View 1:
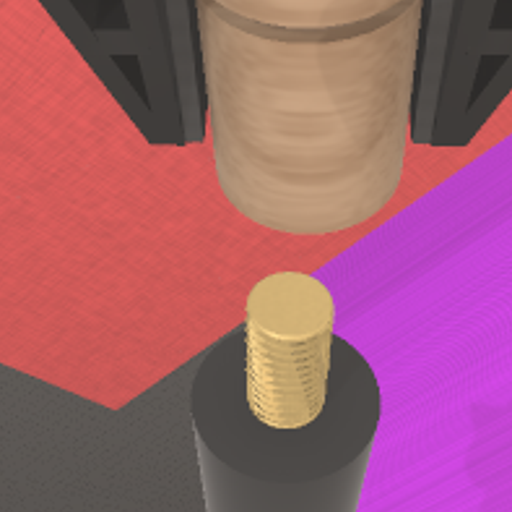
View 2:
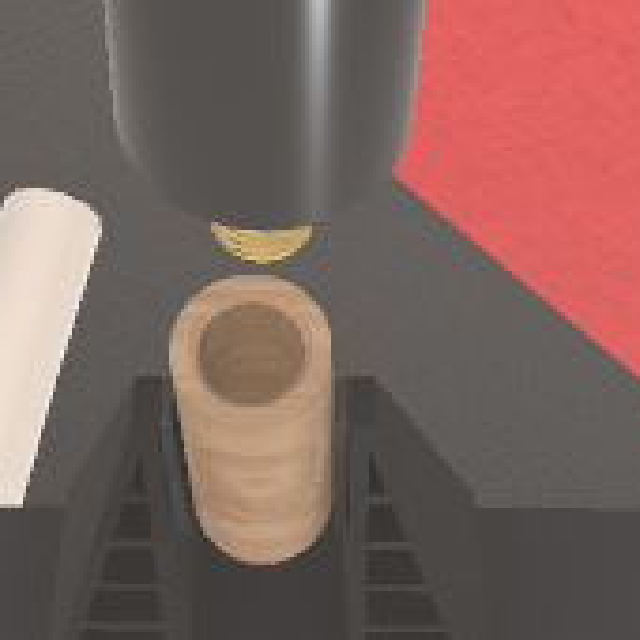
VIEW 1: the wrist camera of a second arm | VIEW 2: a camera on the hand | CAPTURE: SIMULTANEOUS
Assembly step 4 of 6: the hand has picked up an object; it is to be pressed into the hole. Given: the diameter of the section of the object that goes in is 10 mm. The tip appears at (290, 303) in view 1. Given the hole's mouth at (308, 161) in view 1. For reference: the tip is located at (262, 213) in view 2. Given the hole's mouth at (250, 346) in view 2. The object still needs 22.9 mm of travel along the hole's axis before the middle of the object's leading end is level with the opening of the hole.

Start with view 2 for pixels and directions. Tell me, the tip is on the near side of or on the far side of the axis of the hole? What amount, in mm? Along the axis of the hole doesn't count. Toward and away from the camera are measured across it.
0 mm
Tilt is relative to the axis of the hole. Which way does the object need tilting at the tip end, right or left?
Right
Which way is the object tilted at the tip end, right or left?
Left
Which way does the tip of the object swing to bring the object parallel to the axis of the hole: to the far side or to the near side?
Near side
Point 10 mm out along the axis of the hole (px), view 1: (308, 232)
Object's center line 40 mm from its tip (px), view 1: (282, 477)
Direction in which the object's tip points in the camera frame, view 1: [0.02, -0.62, -0.78]
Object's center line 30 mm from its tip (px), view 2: (264, 9)
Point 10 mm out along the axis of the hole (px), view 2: (246, 294)
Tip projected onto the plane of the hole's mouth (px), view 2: (270, 342)
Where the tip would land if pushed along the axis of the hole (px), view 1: (286, 157)
